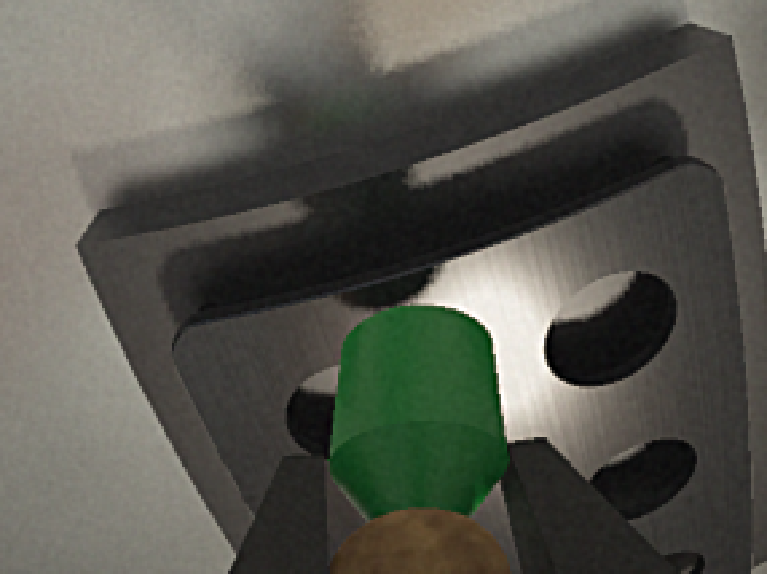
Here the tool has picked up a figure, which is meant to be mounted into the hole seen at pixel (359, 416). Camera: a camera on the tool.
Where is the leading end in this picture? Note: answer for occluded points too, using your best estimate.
[417, 352]
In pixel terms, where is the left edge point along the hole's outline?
[286, 424]
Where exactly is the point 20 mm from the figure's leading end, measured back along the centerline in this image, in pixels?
[418, 475]
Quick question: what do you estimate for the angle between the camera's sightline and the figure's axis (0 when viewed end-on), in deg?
48
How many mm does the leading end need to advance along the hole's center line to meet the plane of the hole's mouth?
12.8 mm
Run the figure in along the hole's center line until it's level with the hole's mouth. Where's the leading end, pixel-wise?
[405, 303]
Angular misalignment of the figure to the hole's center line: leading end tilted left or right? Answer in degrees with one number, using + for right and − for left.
8
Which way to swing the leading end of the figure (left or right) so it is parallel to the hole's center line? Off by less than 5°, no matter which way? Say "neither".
left
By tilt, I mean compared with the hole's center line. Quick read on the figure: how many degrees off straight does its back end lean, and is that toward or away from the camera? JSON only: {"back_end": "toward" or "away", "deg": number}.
{"back_end": "away", "deg": 12}
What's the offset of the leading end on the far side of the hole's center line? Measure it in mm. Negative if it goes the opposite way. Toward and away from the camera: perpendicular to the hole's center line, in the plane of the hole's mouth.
-20.5
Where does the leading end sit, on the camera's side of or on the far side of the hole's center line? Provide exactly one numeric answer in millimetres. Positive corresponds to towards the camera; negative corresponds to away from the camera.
20.5
